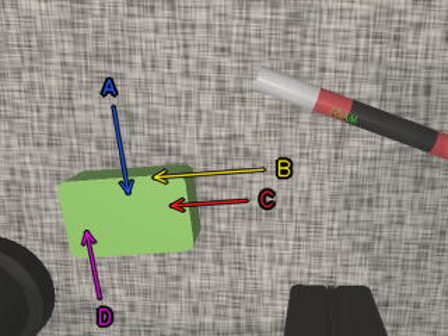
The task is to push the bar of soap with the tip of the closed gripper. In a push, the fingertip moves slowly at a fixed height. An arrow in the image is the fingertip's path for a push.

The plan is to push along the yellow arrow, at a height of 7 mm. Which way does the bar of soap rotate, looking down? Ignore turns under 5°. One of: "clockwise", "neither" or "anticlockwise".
anticlockwise

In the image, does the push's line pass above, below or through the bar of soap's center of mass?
Above it

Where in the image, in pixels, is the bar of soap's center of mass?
[133, 210]

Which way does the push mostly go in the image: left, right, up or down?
left

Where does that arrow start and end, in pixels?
From [263, 169] to [154, 177]
